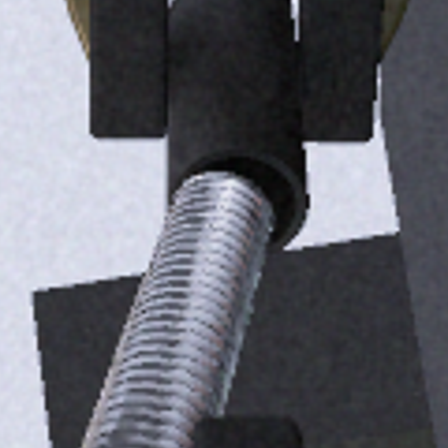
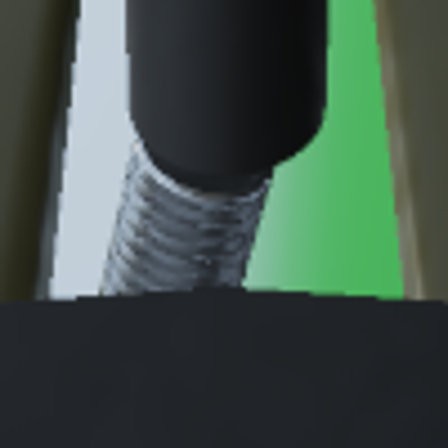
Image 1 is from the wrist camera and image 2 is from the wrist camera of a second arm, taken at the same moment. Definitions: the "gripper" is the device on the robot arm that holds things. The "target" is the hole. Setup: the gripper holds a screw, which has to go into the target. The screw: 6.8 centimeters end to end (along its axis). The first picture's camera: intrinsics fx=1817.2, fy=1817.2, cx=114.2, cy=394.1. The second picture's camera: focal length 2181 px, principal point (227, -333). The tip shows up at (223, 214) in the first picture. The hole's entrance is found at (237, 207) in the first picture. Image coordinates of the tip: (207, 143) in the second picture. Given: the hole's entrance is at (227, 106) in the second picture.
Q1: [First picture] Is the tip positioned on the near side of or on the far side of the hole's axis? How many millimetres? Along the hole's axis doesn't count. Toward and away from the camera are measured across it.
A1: near side, 1.1 mm
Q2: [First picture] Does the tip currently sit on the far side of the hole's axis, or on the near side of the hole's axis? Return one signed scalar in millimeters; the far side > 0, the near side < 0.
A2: -1.1
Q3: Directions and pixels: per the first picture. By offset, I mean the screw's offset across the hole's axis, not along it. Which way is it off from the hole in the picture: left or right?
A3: Left
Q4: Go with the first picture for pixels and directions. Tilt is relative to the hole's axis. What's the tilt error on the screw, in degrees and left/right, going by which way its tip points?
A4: 11° right
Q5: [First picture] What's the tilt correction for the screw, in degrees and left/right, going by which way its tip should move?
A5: 11° left
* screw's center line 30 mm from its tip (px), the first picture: (168, 384)
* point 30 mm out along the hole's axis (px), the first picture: (242, 377)
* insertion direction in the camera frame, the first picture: [0.03, -0.64, 0.77]
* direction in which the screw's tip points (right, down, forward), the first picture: [0.22, -0.63, 0.75]
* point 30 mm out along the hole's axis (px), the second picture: (227, 357)
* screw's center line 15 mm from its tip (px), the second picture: (174, 269)
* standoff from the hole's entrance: 3.1 mm
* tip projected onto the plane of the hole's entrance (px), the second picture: (207, 115)
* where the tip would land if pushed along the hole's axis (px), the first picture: (222, 199)
